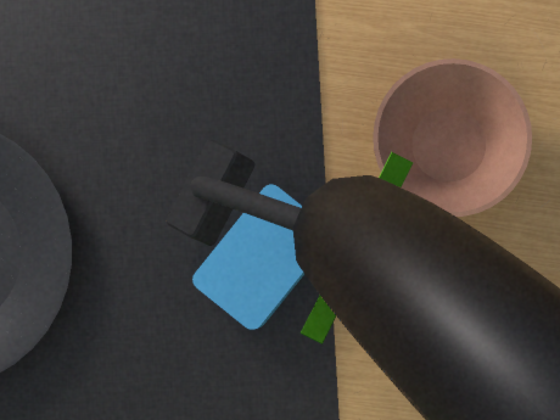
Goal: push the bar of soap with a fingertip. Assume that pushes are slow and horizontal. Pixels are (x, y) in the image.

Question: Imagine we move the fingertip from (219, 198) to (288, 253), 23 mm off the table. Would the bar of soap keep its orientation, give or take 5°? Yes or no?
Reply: No
